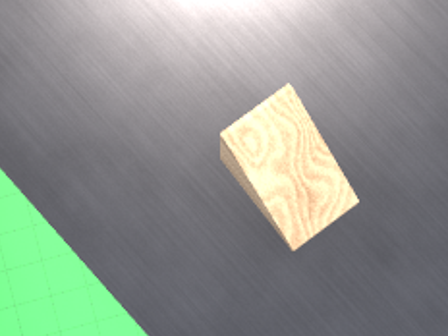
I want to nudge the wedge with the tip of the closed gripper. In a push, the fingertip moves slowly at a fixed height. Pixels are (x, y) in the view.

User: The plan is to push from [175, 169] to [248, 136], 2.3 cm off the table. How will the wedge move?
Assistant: It slides, and turns clockwise by about 30° (seen from above).
